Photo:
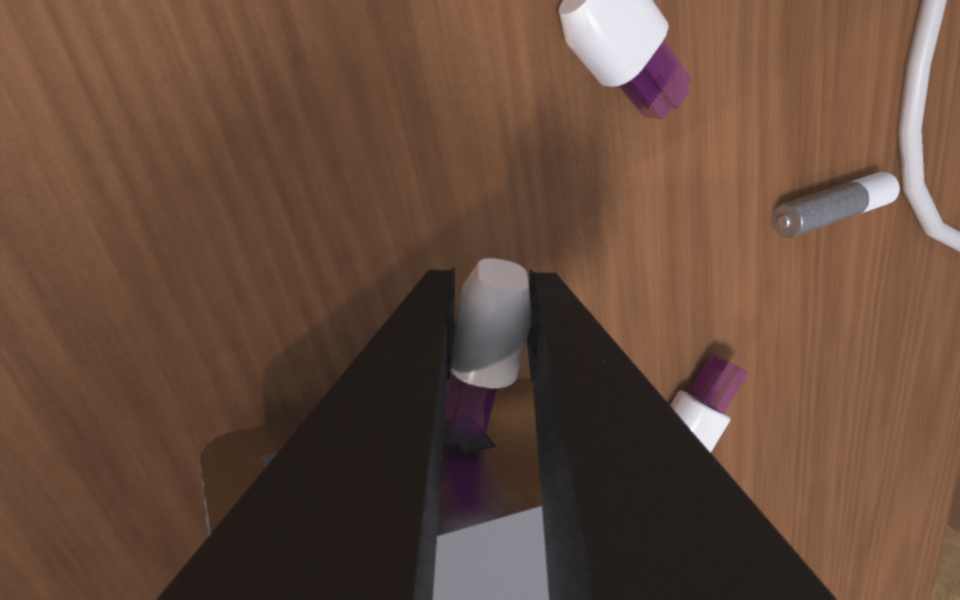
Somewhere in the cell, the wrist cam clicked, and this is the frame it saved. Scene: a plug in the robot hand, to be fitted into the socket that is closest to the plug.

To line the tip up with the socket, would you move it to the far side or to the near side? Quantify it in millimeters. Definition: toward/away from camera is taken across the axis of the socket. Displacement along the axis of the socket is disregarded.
far side, 0.1 mm
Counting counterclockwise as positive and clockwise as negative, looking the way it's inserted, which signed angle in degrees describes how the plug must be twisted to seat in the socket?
26°
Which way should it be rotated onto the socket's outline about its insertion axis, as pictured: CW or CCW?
CCW
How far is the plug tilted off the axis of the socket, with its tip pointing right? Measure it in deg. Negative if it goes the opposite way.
-8
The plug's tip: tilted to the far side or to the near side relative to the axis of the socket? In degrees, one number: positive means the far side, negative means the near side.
7
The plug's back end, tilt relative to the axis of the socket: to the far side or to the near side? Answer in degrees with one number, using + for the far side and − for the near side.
-7
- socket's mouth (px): (466, 434)
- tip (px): (468, 420)
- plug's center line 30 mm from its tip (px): (497, 295)
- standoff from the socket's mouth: 3.3 mm
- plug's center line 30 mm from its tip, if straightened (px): (477, 285)
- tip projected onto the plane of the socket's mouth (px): (467, 434)
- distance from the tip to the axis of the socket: 0.1 mm
